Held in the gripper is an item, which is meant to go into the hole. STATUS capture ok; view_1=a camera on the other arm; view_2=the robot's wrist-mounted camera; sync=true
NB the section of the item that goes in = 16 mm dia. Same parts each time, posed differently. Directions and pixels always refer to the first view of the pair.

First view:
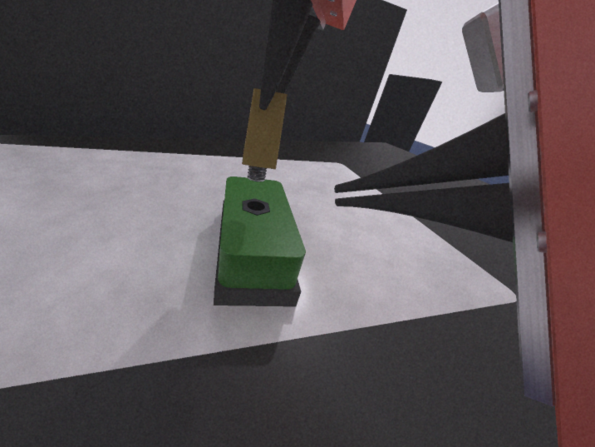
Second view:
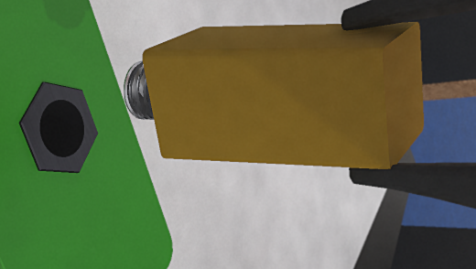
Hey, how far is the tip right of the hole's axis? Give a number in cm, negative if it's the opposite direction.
-0.35
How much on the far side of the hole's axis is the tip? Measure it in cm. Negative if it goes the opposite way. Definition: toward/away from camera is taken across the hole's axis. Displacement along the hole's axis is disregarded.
-0.76
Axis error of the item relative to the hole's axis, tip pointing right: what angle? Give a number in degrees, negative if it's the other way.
-1
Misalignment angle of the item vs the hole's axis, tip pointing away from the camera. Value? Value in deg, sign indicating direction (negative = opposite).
-6
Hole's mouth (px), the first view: (256, 205)
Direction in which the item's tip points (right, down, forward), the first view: [-0.16, 0.89, 0.42]

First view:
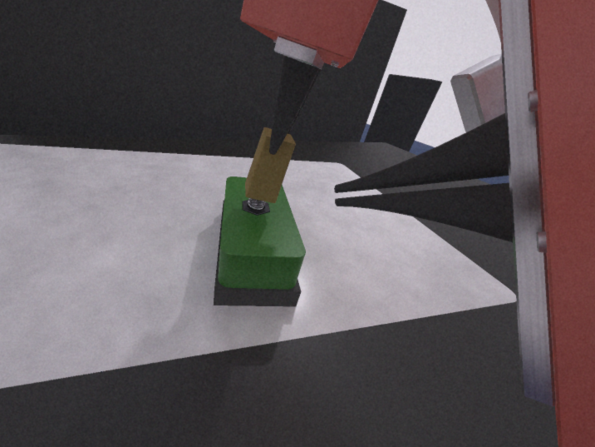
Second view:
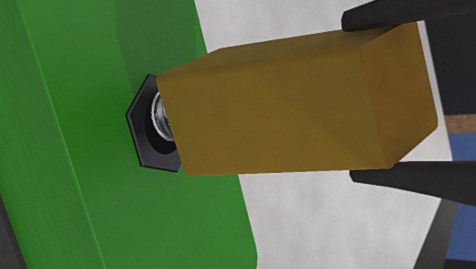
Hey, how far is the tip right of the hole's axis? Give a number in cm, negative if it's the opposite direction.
-0.05
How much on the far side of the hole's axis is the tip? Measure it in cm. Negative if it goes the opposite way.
-0.28
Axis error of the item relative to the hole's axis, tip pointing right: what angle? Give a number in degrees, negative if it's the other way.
-9
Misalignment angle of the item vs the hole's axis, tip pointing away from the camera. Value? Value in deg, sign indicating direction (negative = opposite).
2
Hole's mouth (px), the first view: (256, 205)
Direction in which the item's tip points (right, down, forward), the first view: [-0.29, 0.79, 0.54]

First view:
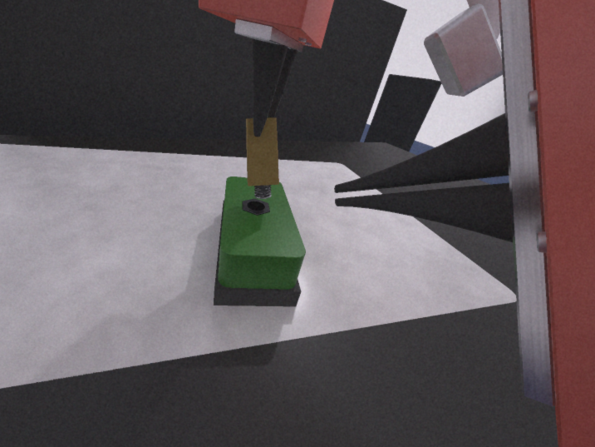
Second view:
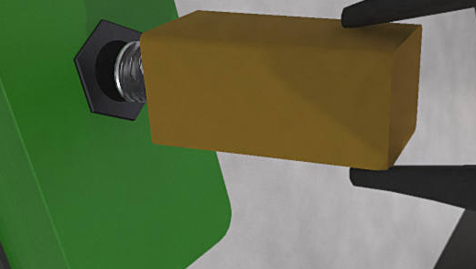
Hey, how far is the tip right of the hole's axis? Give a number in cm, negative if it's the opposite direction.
0.50
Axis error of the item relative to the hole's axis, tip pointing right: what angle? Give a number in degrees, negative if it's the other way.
11
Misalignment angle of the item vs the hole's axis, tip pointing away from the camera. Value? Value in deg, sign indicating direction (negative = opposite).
-11
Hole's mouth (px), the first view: (256, 205)
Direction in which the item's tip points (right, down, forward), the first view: [0.03, 0.94, 0.35]

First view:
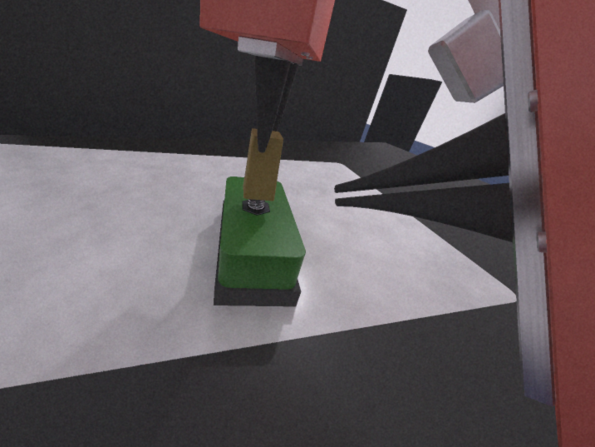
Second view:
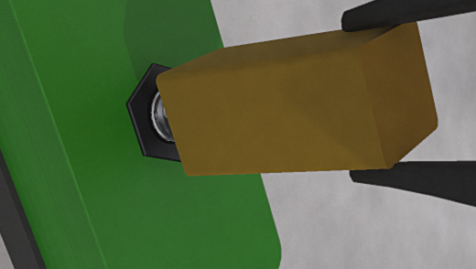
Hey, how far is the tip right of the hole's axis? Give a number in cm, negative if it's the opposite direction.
0.00
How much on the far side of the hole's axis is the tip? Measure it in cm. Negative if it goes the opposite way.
0.00
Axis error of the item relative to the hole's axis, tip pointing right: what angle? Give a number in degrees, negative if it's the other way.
0
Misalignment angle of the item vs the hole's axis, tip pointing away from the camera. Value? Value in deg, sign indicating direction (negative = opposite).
0
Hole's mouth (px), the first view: (256, 205)
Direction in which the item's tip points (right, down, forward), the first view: [-0.14, 0.84, 0.52]

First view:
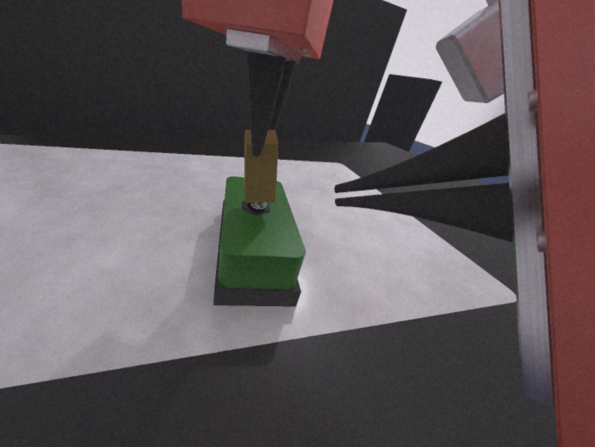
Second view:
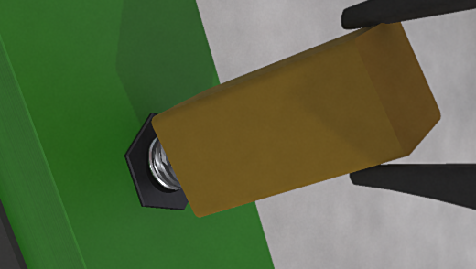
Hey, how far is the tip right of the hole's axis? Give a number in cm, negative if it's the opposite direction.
0.25
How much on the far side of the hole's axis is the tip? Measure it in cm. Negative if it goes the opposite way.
-0.07
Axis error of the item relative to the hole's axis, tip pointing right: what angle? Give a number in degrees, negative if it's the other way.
6
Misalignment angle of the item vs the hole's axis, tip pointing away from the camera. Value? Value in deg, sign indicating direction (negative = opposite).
12
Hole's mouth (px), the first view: (256, 205)
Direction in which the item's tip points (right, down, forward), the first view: [-0.03, 0.72, 0.69]

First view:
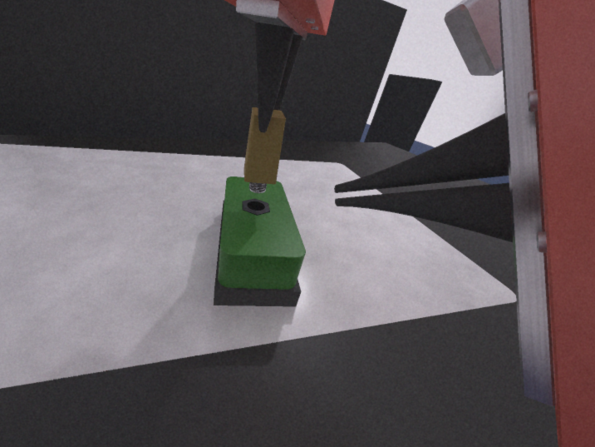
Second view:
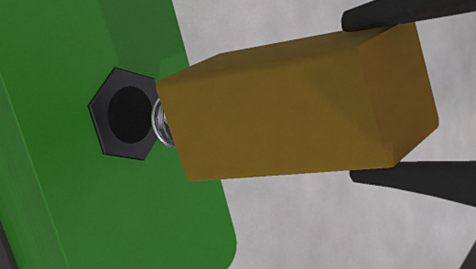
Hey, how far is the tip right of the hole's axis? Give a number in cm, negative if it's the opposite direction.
-0.11
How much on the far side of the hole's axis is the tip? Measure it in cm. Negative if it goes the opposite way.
0.20
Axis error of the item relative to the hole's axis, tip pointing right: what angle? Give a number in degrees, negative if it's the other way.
0
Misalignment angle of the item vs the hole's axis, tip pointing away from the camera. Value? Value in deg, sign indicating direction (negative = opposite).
4
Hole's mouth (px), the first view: (256, 205)
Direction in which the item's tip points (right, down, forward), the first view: [-0.14, 0.80, 0.58]
